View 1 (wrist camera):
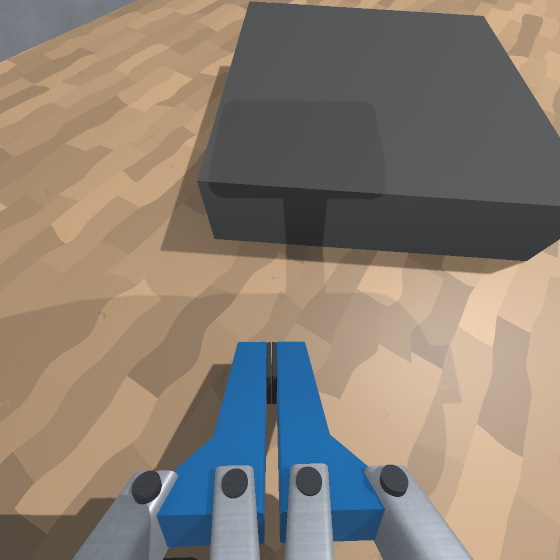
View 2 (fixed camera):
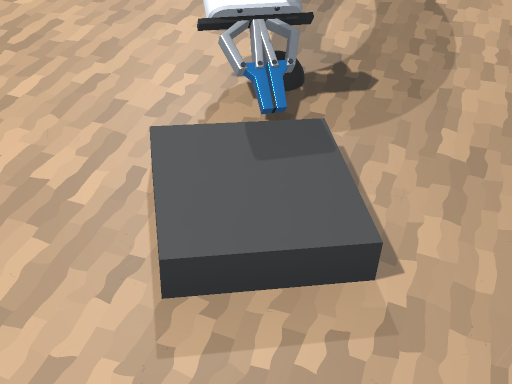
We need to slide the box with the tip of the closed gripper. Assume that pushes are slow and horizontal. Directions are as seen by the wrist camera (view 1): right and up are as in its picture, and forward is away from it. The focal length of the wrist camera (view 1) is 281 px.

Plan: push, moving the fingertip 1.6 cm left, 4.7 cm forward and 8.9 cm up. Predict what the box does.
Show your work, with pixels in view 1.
The push goes from (271, 355) to (240, 146).
In view 1, it goes mostly up.
The center of mass is at (367, 112). Projected to the push's height, it's at (364, 122).
The push's line passes left of the center of mass.
Pushing up, left of the center of mass, turns it clockwise.
Answer: It slides, and turns clockwise by about 20° (seen from above).
